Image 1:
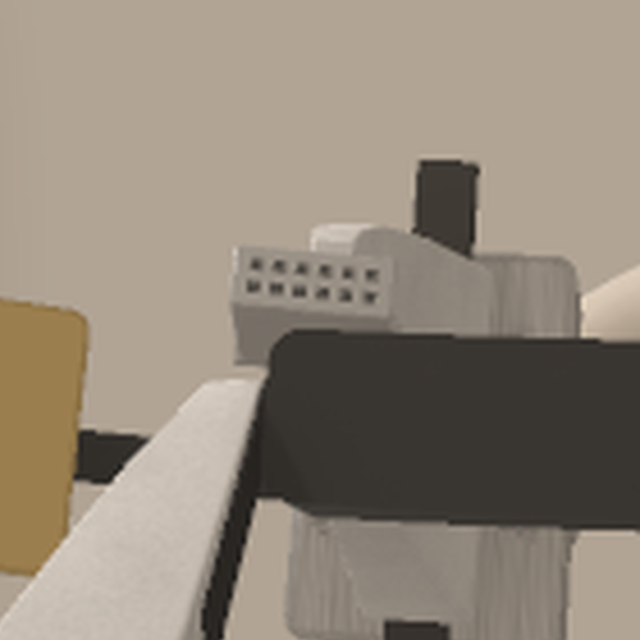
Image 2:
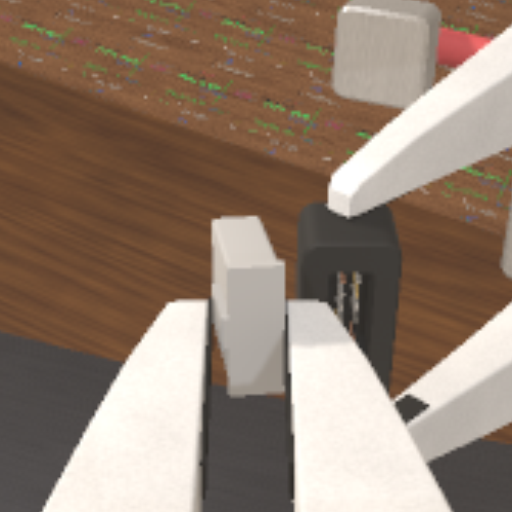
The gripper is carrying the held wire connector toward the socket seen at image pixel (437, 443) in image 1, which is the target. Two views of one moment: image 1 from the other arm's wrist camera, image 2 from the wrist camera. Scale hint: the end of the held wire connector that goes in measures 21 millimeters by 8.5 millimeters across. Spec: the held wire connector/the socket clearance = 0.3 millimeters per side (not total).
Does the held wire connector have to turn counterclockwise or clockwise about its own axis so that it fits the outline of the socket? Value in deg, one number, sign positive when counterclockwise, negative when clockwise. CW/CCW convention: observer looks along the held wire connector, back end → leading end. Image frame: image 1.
-1
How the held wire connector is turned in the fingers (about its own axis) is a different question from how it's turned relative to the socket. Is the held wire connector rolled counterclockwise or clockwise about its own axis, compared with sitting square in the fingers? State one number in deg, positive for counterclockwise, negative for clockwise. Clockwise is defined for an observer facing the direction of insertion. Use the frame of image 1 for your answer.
1
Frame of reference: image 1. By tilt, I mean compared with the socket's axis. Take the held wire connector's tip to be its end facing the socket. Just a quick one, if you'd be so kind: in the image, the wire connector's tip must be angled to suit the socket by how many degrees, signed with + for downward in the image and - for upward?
+8°
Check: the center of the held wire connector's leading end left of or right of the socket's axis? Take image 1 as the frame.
left
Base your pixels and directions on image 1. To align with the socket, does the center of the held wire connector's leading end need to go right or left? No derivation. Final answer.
right
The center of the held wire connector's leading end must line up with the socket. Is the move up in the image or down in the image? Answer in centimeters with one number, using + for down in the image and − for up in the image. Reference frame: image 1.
2.3
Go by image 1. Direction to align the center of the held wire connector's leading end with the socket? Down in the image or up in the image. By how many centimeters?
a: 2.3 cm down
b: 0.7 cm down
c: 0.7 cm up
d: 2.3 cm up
a
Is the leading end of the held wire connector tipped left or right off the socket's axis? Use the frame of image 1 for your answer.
right
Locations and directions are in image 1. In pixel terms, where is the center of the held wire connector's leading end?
[312, 281]
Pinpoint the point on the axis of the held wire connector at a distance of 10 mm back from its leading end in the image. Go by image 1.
[313, 308]
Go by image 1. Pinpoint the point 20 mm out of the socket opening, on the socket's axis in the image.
[454, 465]
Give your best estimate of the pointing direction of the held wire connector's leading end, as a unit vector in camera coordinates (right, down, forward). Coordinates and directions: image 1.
[0.12, -0.48, -0.87]
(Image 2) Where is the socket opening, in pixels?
[349, 319]
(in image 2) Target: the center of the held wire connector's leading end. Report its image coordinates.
[236, 272]
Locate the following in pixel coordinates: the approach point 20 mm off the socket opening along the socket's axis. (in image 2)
[357, 381]
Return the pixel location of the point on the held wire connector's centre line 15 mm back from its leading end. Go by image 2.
[248, 308]
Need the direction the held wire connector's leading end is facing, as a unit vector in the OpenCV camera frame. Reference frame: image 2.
[-0.15, -0.24, 0.96]
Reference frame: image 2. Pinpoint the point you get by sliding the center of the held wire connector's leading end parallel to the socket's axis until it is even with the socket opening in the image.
[237, 235]
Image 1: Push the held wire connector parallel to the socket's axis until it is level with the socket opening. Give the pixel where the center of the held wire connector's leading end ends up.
[293, 256]
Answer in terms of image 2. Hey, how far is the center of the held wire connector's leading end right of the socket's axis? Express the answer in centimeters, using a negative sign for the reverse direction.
-2.0
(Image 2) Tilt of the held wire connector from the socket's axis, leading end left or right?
left
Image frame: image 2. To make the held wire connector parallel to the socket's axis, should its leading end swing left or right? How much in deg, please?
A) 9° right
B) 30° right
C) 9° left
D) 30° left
A
